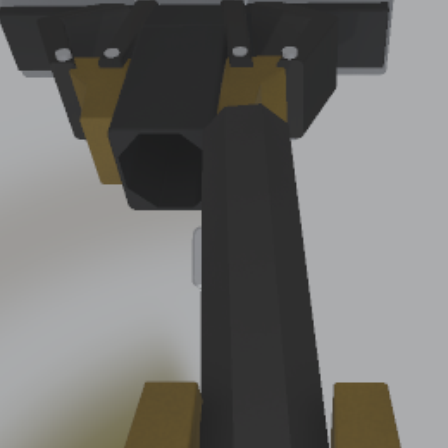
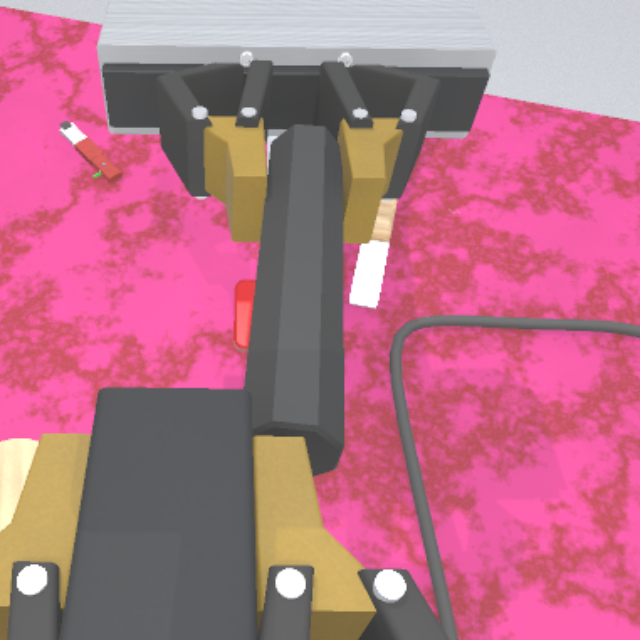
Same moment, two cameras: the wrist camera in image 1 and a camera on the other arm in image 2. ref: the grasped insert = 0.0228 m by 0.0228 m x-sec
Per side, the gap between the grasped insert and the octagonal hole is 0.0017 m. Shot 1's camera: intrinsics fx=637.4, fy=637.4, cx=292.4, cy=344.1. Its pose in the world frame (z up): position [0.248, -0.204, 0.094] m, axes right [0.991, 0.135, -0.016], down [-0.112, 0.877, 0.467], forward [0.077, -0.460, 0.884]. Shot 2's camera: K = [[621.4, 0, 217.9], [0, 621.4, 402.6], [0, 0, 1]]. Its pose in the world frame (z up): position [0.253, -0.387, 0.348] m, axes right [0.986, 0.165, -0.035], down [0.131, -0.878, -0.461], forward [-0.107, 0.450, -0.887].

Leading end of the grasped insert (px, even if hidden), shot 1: (247, 140)
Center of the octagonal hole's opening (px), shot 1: (167, 172)
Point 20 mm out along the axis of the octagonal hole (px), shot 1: (157, 220)
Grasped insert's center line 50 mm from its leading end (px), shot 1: (255, 278)
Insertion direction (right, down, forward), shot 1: [0.02, -0.81, 0.59]
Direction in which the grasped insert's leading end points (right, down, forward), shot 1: [-0.08, -0.81, 0.59]
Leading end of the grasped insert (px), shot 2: (288, 455)
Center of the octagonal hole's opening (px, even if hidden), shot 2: (177, 429)
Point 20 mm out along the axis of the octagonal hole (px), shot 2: (182, 354)
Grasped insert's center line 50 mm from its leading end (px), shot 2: (297, 295)
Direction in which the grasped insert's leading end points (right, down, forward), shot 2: [-0.11, 0.81, -0.58]
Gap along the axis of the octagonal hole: 1.2 mm
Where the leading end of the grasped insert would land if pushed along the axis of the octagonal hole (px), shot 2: (288, 460)
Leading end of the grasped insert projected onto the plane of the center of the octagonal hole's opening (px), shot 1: (247, 137)
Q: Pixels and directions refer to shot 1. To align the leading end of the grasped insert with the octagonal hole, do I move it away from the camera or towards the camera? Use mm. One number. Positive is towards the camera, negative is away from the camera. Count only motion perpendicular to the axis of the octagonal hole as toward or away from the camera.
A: -17.3
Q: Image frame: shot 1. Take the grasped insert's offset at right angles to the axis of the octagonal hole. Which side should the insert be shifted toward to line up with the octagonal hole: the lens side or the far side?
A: the far side
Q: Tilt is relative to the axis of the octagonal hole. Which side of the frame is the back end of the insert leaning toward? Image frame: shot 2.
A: Right
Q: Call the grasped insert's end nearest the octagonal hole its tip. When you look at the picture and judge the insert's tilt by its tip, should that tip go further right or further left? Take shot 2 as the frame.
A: The tip should go further right.
